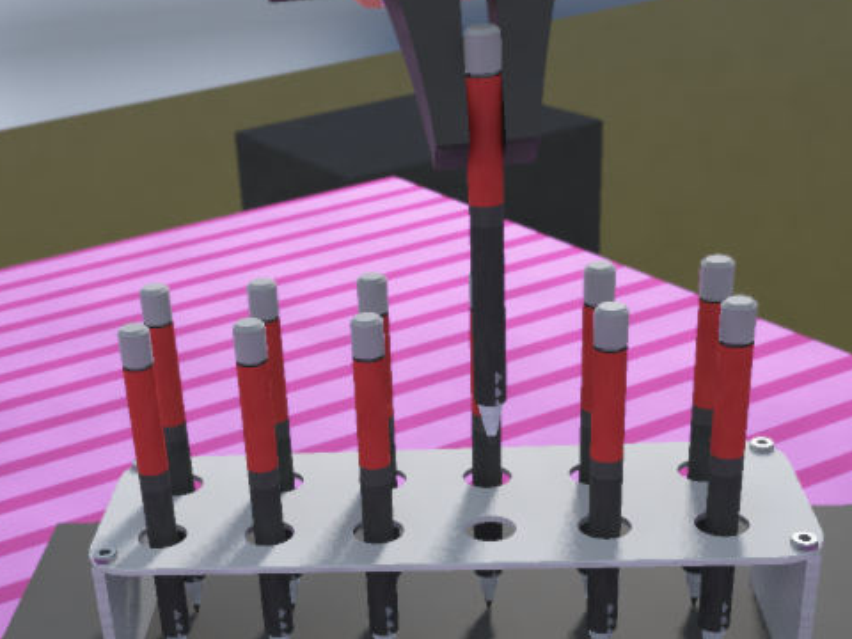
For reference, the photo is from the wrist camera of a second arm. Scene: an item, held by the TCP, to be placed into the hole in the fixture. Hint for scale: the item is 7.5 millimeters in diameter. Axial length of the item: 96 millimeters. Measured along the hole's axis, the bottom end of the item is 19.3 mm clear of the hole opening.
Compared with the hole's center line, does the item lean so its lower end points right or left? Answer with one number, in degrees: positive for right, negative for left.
0.6

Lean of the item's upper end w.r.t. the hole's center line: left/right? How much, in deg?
Left, 0.6°

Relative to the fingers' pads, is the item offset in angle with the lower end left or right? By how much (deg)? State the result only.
0.0°

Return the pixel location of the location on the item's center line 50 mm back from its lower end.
(487, 242)

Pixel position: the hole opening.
(490, 528)

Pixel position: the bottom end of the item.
(491, 445)

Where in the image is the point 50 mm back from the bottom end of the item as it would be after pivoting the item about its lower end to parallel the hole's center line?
(489, 241)

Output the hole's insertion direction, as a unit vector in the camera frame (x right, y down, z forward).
[0.09, 0.87, 0.48]

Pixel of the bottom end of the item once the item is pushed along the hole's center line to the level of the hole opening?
(492, 516)

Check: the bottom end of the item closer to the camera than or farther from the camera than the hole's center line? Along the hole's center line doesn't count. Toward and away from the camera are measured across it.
Farther
